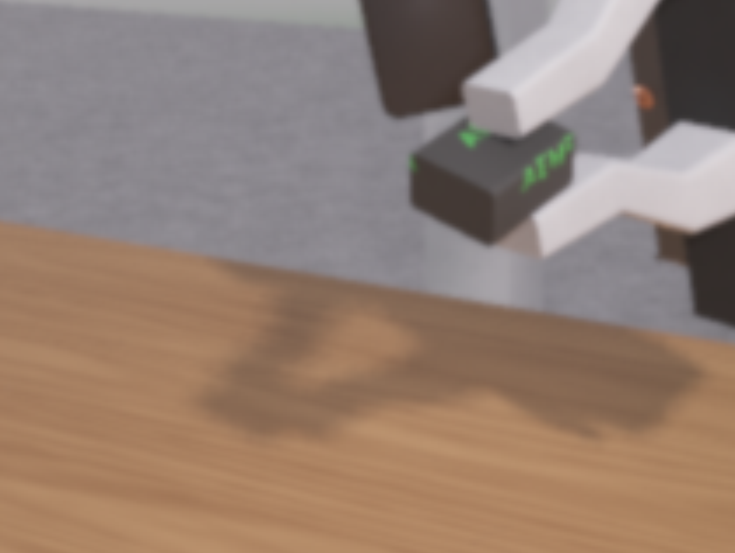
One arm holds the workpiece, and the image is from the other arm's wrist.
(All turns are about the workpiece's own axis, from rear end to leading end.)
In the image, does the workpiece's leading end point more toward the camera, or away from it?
Toward
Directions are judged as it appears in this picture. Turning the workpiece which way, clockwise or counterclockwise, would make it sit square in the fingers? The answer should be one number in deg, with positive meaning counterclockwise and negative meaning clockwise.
+16
